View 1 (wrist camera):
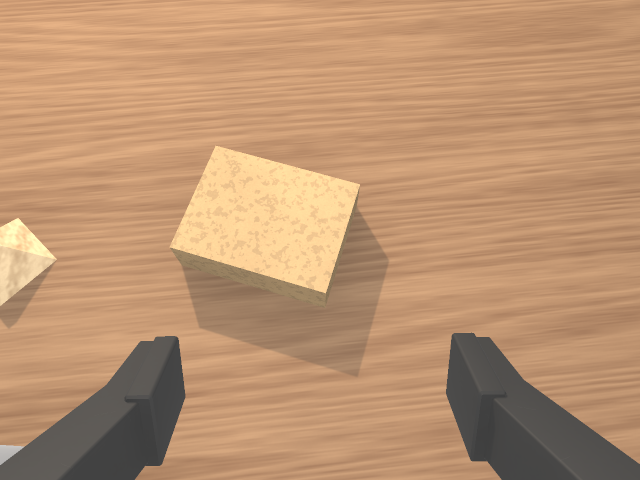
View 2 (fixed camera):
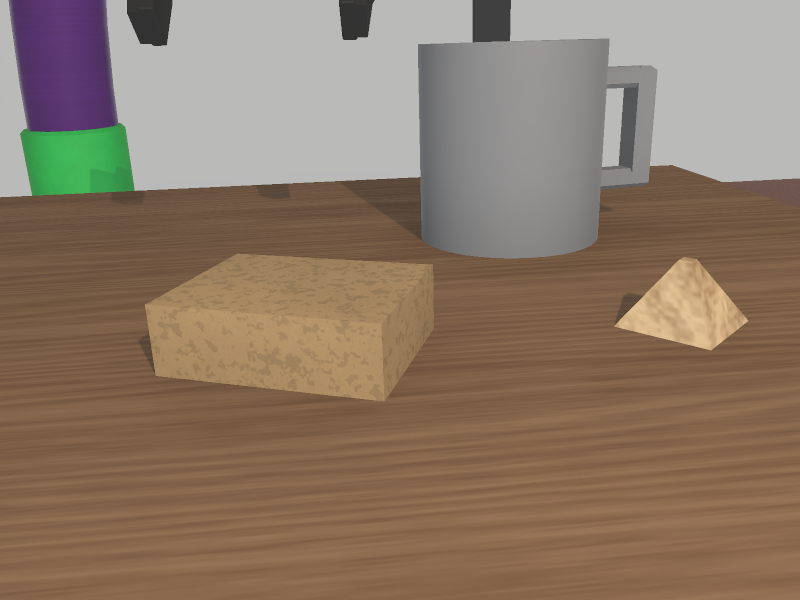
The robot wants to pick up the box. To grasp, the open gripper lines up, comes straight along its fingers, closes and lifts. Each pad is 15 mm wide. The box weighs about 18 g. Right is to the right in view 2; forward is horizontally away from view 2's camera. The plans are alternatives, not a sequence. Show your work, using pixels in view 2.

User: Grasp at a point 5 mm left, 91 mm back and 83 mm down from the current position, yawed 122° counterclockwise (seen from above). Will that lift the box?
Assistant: Open fingertips: (163, 311) and (241, 384)
Their height above the table: 10 mm
Way in: clear.
The fingers overlap it by 15 mm from their tips.
They meet a corner or a slope.
That's too steep for friction to hold.
Answer: No.

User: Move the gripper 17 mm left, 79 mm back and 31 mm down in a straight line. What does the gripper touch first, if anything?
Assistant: Path of the gripper's tip: (250, 24) to (138, 147)
Height above the table: 92 mm to 61 mm
Nothing is in the way.
Answer: Nothing
